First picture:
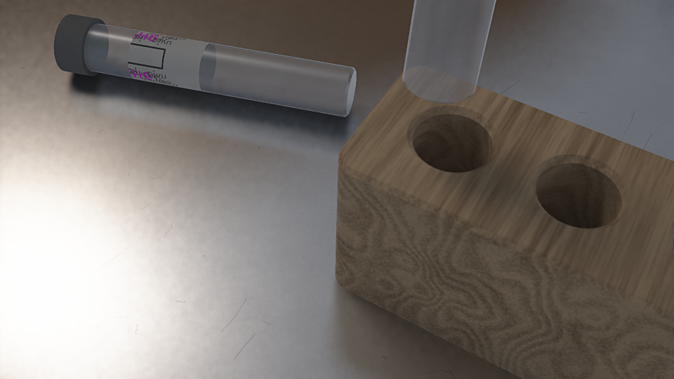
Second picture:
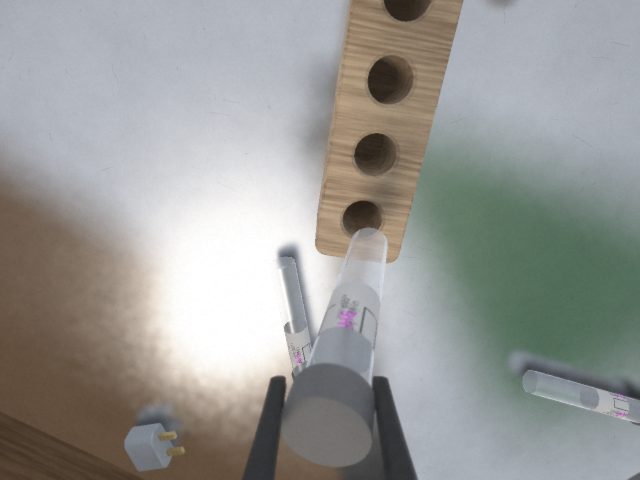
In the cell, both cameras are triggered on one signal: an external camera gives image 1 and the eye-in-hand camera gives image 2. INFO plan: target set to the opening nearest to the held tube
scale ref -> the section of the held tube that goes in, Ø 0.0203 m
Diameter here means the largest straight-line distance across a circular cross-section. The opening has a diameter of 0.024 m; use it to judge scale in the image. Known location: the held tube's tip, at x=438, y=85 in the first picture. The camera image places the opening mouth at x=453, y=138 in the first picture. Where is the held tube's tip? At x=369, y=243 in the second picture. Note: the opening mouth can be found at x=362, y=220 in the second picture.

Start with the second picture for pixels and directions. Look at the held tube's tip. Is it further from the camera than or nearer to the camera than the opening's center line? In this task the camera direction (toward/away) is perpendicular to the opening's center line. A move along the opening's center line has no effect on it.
further
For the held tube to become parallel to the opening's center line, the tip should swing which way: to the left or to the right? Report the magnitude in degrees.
11.0° left
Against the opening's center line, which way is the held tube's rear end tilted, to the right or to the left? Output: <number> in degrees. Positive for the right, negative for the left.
-11.0
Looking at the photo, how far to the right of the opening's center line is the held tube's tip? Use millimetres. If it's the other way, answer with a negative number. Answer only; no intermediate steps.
0.3
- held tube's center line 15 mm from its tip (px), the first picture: x=447, y=36
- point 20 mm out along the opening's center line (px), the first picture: x=462, y=88
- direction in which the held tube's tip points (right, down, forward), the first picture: [-0.08, 0.77, 0.64]
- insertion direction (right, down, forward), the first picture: [-0.02, 0.64, 0.77]
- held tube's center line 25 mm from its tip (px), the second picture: x=364, y=263
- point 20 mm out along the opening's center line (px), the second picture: x=365, y=232
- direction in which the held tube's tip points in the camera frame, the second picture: [0.21, -0.38, 0.90]
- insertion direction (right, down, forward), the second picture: [0.02, -0.39, 0.92]
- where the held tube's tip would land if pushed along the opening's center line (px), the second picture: x=365, y=230
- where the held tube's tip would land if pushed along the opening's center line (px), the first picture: x=430, y=137
